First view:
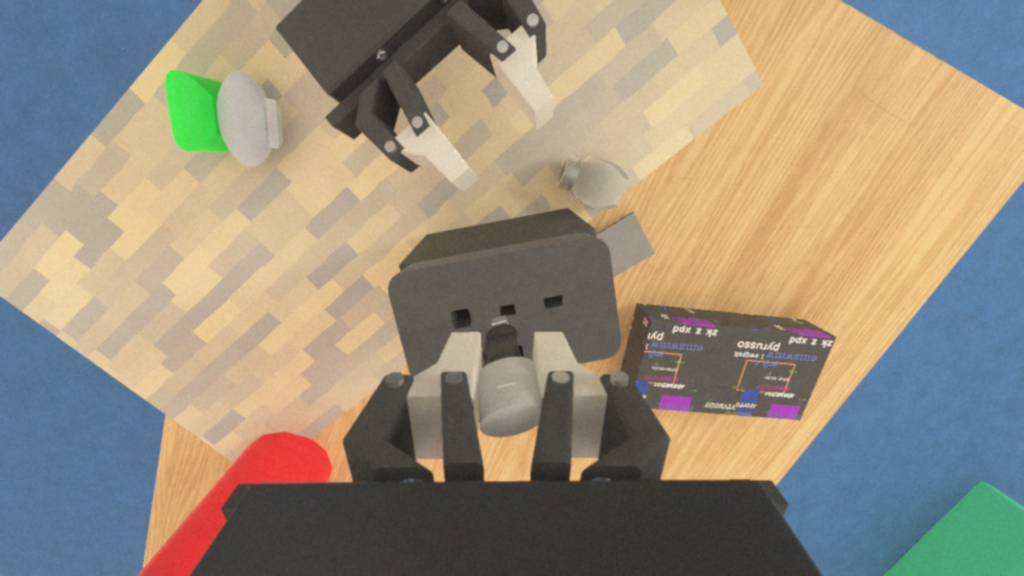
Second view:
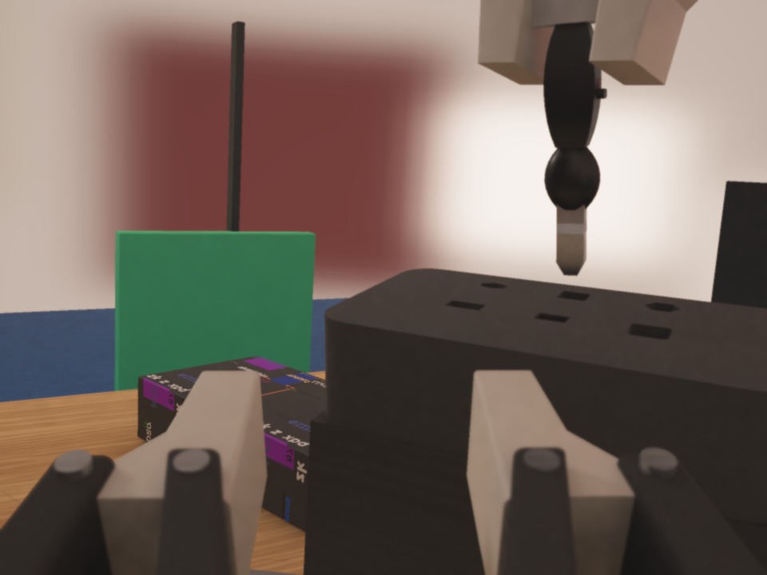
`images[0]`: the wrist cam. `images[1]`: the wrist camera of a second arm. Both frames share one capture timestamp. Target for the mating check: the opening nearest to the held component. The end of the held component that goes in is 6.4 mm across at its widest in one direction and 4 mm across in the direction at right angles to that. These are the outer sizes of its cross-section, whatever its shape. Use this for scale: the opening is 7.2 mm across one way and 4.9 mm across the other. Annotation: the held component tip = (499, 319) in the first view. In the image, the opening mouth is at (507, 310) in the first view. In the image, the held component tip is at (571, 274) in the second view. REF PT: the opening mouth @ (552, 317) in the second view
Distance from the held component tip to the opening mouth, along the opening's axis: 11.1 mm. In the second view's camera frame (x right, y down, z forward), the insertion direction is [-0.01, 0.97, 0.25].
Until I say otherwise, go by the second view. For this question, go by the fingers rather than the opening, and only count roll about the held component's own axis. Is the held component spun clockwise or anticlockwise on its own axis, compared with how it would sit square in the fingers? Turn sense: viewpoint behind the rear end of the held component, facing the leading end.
anticlockwise

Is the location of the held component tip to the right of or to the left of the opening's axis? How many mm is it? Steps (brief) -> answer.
Leading end at (571, 274), opening at (552, 317)
Gap along the axis ≈ 11.1 mm
Pushed straight in, it lands at (567, 319)
Its miss has a component of 15.7 px to the right
Scale that way ≈ 4.26 px/mm
Offset = 15.7 / 4.26 = 3.7 mm
Answer: 3.7 mm right

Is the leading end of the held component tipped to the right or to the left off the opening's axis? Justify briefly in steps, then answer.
Leading end at (571, 274)
50 mm back along its center line: (573, 55)
If it were straight, that would be at (587, 54)
The difference has a component of 13.9 px to the left
At about 4.68 px/mm, that's 13.9 / 4.68 = 3.0 mm
Its rear end leans asin(3.0 / 50) = 3° that way, so its leading end points to the right
Answer: right

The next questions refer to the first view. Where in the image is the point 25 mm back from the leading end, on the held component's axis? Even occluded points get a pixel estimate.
(501, 337)

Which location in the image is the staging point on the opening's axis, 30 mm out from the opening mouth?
(507, 331)

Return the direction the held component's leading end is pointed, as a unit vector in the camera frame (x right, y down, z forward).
[-0.07, -0.20, 0.98]

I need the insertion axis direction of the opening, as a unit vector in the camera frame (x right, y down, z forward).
[-0.01, -0.22, 0.97]

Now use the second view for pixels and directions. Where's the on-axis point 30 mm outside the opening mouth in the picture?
(560, 194)

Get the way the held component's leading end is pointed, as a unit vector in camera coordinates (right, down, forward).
[0.05, 0.97, 0.23]

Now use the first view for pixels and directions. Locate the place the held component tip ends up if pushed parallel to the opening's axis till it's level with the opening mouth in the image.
(499, 312)
